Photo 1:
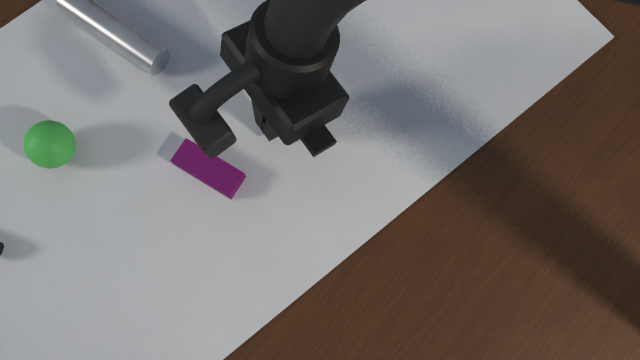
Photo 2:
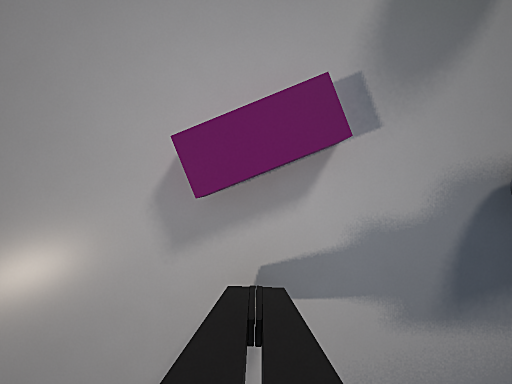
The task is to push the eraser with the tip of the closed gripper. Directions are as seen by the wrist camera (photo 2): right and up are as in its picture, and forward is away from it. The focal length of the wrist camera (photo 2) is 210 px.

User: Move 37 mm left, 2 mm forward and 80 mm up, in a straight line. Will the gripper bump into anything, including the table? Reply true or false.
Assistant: true
